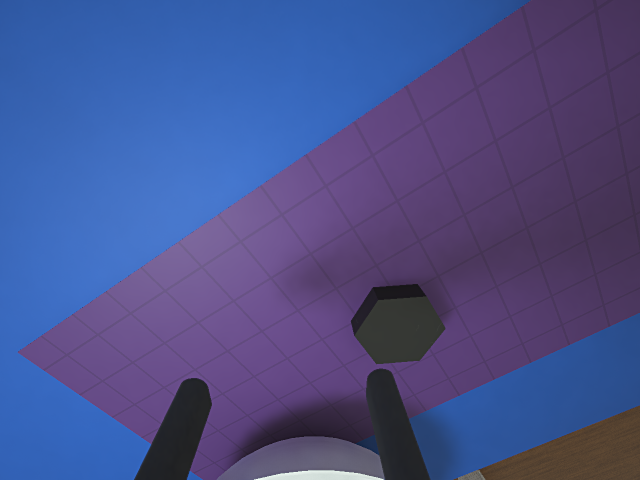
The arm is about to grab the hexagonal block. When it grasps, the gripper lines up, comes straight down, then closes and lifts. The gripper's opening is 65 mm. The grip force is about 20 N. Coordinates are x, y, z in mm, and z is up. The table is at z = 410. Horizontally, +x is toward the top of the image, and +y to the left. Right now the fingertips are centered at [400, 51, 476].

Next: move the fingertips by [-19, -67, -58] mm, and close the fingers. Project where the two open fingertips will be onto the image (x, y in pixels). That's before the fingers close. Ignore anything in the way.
[347, 330] and [445, 325]

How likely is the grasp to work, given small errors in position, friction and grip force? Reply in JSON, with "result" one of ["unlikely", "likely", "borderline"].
{"result": "likely"}
